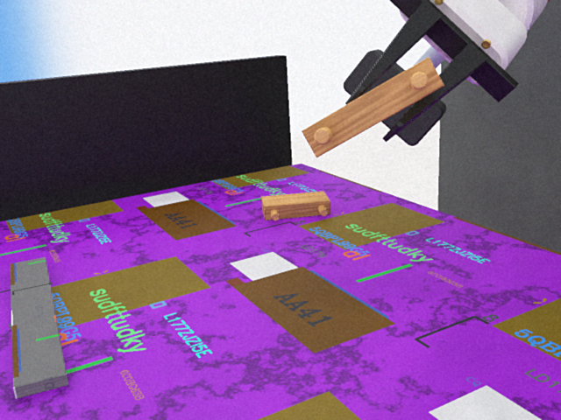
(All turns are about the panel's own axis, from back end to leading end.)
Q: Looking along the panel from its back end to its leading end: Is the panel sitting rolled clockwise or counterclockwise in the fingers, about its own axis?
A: counterclockwise
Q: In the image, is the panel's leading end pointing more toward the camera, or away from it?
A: toward
